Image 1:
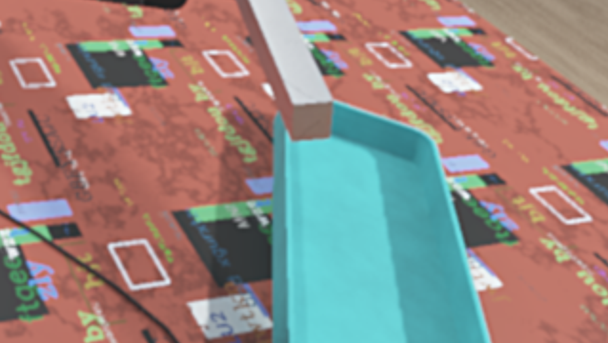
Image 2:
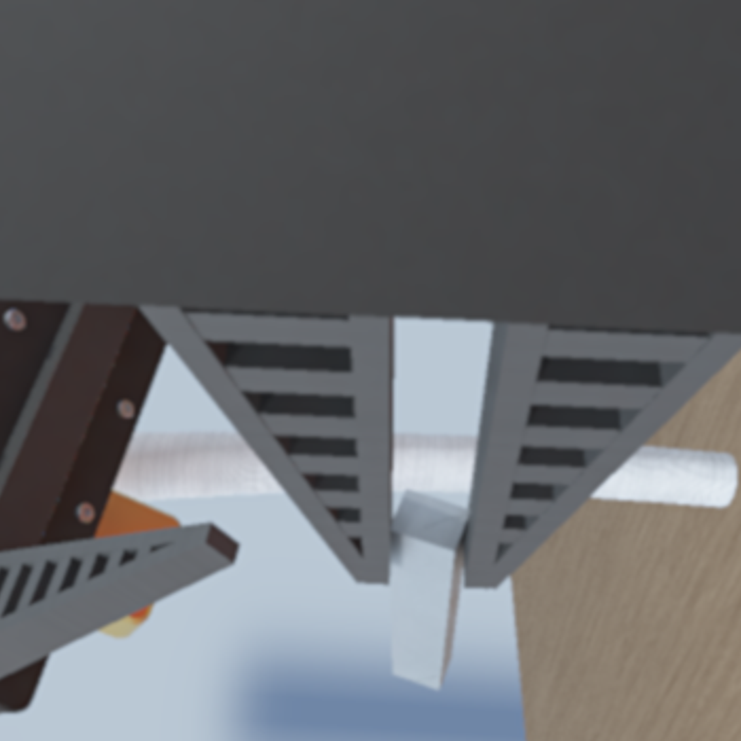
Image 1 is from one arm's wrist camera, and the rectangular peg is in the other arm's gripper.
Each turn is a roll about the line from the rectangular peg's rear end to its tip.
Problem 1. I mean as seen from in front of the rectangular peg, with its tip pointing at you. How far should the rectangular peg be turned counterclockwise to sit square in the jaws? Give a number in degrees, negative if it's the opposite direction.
-18
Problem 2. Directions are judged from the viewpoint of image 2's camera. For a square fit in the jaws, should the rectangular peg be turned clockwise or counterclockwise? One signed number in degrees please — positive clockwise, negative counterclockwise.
-18
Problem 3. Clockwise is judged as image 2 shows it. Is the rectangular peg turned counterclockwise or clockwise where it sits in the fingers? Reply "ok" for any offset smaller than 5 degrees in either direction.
clockwise
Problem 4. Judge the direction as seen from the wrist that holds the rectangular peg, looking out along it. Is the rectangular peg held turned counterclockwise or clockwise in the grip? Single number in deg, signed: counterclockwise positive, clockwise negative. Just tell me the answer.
-18
